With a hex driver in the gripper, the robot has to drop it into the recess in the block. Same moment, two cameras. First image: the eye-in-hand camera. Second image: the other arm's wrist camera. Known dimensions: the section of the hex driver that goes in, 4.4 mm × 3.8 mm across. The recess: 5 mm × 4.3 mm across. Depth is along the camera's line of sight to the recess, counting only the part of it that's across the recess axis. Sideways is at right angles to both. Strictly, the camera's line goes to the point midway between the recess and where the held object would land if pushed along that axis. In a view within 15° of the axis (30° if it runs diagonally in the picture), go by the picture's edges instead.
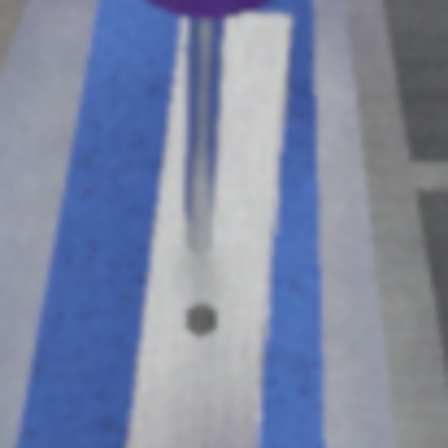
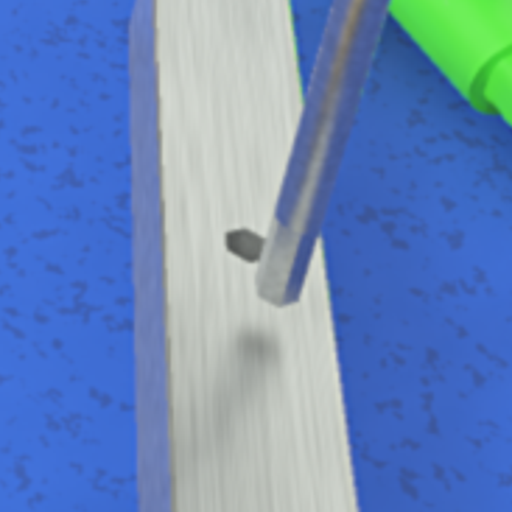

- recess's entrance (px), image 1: (200, 319)
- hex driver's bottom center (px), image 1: (198, 240)
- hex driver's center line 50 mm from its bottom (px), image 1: (205, 47)
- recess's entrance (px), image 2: (247, 245)
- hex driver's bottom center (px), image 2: (275, 292)
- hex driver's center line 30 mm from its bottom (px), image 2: (347, 47)
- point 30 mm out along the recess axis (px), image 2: (325, 10)
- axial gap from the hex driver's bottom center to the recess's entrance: 3.4 mm
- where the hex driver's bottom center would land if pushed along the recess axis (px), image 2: (266, 317)
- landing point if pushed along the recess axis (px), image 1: (199, 251)

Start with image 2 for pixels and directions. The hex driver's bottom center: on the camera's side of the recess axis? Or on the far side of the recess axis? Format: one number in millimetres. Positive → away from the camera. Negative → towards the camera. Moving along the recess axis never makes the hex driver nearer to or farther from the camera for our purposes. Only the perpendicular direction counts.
-8.5

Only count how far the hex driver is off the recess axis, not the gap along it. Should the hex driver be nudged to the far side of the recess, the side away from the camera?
Yes

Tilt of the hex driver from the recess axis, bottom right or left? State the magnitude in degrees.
right, 2.0 deg

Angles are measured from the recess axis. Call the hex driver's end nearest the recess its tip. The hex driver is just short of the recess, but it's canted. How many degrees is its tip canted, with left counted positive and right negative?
-2.0°
